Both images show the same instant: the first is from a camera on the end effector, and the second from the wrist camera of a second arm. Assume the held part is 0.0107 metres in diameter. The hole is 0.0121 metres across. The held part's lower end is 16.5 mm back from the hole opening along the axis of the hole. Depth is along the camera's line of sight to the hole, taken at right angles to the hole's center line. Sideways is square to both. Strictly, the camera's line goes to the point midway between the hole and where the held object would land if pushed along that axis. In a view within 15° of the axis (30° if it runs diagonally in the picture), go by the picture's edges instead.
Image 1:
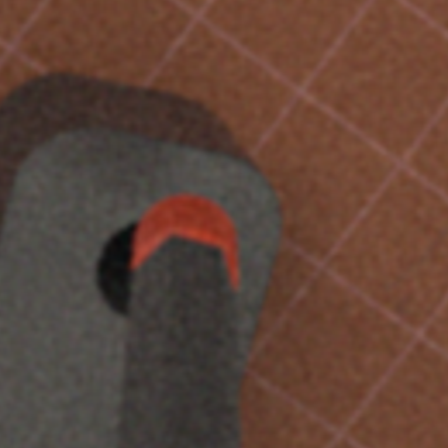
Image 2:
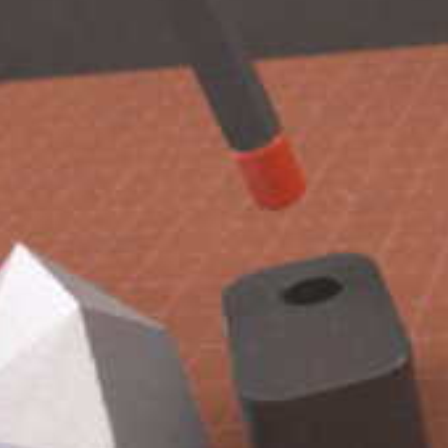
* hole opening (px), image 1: [149, 271]
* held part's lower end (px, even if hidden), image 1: [186, 240]
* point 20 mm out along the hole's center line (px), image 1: [182, 331]
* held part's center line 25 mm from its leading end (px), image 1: [183, 320]
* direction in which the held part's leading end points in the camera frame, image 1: [0.05, -0.26, 0.96]
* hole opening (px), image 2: [311, 289]
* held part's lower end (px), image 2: [283, 198]
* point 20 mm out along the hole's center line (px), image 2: [291, 197]
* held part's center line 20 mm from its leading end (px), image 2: [243, 109]
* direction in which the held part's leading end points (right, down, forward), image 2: [0.30, 0.81, 0.50]
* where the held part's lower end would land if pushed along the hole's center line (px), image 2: [300, 272]
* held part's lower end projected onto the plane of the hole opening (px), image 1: [158, 194]

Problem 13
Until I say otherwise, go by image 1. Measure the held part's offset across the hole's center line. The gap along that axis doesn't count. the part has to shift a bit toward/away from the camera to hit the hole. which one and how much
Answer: away, 7.5 mm

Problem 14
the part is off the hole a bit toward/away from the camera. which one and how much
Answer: toward, 7.5 mm

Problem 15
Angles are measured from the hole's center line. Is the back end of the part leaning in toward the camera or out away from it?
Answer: toward

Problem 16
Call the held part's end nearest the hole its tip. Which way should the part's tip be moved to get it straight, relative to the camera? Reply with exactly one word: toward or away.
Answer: toward

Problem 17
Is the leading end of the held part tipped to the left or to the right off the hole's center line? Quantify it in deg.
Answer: 10° right

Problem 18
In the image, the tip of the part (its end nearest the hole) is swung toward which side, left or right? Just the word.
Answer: right
